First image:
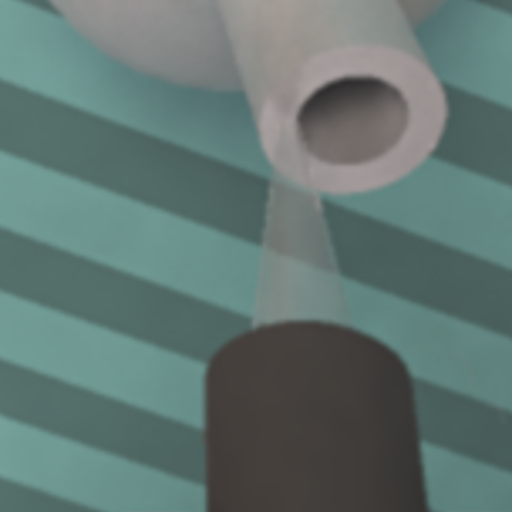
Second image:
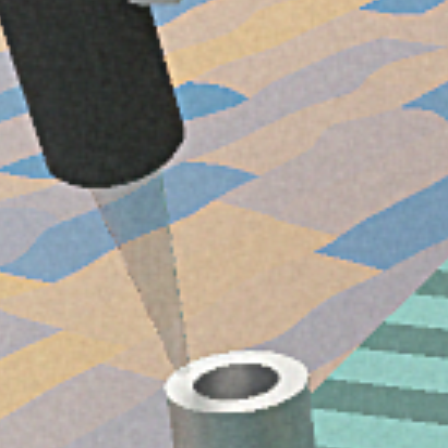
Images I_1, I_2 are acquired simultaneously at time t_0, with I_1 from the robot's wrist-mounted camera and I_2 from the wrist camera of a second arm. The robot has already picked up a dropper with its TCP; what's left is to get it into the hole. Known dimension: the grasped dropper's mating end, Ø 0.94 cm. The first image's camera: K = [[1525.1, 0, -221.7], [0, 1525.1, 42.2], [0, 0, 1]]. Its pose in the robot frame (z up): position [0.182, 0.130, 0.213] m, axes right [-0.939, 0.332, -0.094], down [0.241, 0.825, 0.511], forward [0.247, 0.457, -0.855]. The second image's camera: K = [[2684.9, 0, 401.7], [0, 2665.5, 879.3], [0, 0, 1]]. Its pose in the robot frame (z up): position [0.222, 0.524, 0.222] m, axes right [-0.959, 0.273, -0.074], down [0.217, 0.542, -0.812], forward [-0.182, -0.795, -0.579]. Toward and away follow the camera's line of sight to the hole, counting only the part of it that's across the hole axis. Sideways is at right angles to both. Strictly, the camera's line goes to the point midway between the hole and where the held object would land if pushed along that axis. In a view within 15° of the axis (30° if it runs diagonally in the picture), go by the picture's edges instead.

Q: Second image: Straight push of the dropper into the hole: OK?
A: Not yet. Tilt the dropper's rear end 8 deg right and 9 deg to the far side, pivoting on its tip. Shift the dropper 6.3 mm right and 1.3 mm to the near side. Then guide it straight in.
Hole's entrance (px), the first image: (352, 121)
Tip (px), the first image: (288, 125)
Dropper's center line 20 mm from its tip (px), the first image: (299, 280)
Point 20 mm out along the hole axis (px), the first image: (403, 247)
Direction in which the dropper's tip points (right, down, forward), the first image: [0.20, -0.65, 0.74]
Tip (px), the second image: (183, 370)
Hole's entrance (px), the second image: (236, 381)
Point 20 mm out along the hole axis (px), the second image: (218, 227)
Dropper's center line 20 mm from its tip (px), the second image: (141, 231)
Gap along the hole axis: 1.6 mm
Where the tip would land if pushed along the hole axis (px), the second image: (184, 382)
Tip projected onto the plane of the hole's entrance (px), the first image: (285, 116)
